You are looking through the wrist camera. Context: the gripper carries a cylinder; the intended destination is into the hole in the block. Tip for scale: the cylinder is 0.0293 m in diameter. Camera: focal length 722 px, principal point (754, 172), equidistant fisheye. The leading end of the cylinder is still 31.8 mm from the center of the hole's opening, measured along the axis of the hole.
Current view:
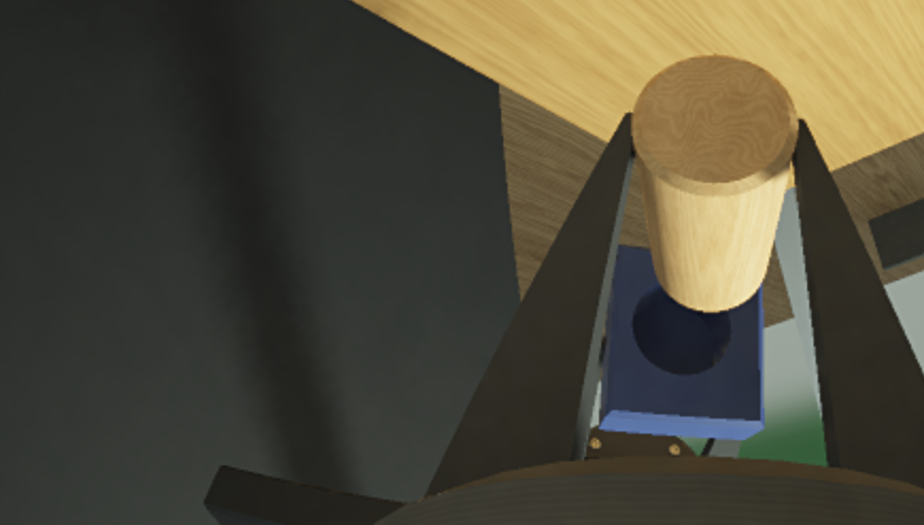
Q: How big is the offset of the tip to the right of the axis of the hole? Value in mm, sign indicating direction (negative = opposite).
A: 0
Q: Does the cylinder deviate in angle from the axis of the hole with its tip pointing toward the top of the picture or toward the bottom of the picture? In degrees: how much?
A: 3.1° up
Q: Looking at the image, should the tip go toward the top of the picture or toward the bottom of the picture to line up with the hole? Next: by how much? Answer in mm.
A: 8 mm down
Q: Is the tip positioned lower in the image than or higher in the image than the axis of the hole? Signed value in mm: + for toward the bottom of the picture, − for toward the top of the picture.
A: -8
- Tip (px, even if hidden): (710, 258)
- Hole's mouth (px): (682, 326)
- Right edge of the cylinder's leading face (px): (760, 260)
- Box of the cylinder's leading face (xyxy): [660, 213, 760, 306]
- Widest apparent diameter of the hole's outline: 101 px
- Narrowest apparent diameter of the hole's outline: 93 px
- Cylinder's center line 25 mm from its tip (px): (711, 218)
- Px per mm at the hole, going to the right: 3.4
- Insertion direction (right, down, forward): [-0.29, 0.49, 0.82]
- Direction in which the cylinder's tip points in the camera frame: [-0.07, 0.47, 0.88]
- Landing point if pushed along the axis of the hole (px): (684, 300)
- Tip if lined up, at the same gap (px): (707, 287)
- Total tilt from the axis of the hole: 13.4°
